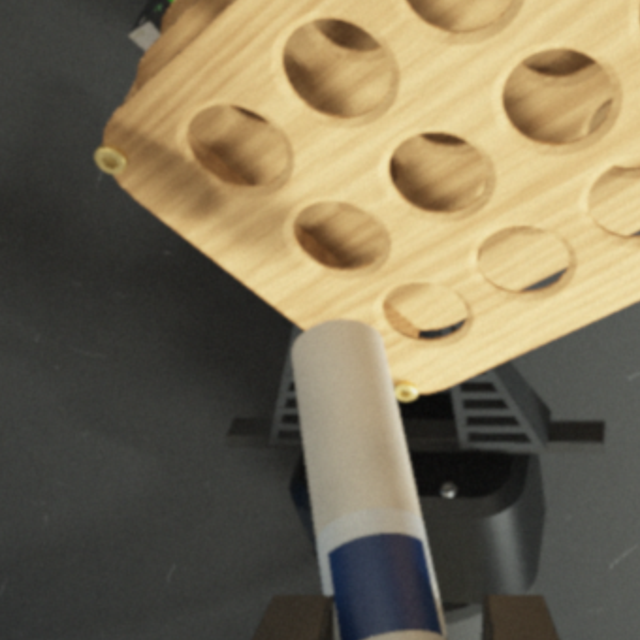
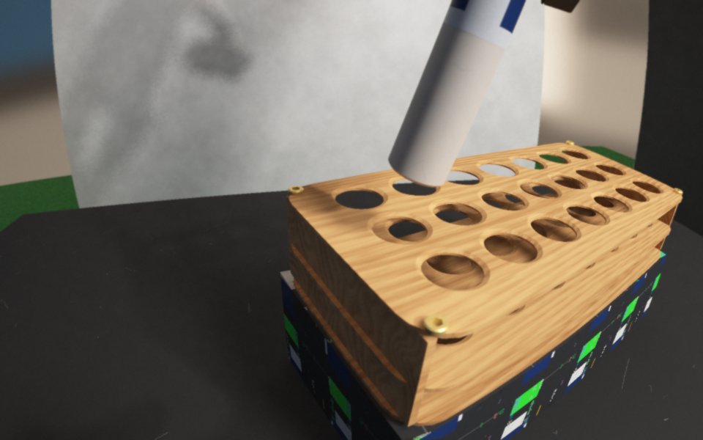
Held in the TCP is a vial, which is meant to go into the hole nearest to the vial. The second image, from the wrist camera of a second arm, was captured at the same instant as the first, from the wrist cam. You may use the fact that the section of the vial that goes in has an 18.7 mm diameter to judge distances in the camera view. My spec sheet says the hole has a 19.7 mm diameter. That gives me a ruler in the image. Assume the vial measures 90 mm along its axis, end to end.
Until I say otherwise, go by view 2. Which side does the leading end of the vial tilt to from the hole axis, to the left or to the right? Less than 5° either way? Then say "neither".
Left

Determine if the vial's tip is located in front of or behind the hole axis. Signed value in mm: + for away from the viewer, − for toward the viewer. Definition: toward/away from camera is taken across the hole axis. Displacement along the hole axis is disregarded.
-7

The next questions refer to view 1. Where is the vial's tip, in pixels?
(337, 347)

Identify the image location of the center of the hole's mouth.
(337, 240)

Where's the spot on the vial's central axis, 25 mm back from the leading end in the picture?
(354, 446)

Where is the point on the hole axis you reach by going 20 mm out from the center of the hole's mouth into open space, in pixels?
(320, 308)

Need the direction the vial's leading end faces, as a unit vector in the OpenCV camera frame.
[-0.19, -0.79, 0.59]

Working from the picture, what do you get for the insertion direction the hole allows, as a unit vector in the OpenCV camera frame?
[0.10, -0.80, 0.60]

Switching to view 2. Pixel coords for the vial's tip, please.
(415, 172)

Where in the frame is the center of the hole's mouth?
(400, 226)

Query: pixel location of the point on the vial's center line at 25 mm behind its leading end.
(447, 97)

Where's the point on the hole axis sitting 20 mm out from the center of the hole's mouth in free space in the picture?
(405, 173)

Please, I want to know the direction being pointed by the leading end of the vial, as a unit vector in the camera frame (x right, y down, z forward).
[-0.32, 0.81, 0.50]

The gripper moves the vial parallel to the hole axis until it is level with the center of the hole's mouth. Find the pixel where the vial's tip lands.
(407, 238)

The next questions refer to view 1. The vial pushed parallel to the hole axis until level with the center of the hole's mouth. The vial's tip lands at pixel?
(355, 266)
